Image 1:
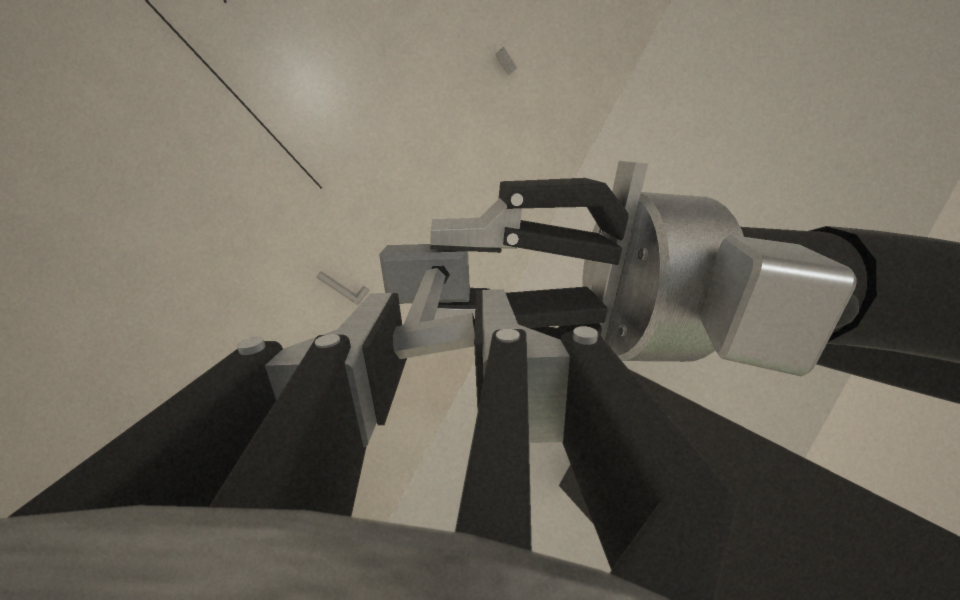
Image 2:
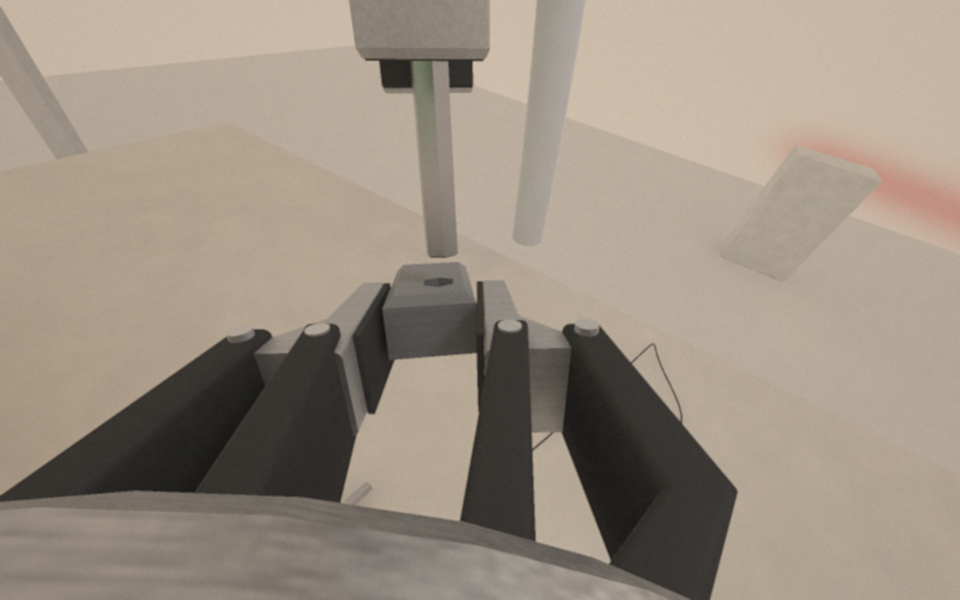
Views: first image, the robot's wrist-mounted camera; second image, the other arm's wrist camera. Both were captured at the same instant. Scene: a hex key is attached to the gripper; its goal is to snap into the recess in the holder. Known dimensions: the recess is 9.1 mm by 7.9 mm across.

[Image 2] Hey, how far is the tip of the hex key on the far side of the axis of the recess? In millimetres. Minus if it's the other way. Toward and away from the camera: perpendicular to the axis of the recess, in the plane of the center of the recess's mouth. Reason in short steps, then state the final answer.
Image 2: tip at (442, 255), recess at (438, 281)
Image 1: tip at (434, 277), recess at (439, 275)
Let g be the gap along the axis, d the offset away from image 2's camera, and s the offset to the right in image 2
s ≈ 1.4 mm
In image 2 it looks 6.9 mm out along the axis: 0.96 g + 0.29 d = 6.9
In image 1 it looks -1.4 mm across the axis (right is positive): -0.93 d - 0.36 s = -1.4
Solving: g = 6.9 mm, d = 1.0 mm
So: 1.0
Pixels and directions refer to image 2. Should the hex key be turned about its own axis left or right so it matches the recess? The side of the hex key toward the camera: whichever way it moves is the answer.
Left
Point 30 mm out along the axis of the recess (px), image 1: (429, 305)
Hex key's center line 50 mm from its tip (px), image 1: (412, 343)
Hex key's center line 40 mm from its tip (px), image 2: (430, 78)
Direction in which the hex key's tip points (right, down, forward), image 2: [0.03, 0.94, 0.35]
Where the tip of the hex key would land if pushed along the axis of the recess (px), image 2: (443, 280)
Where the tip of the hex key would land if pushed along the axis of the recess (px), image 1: (436, 271)
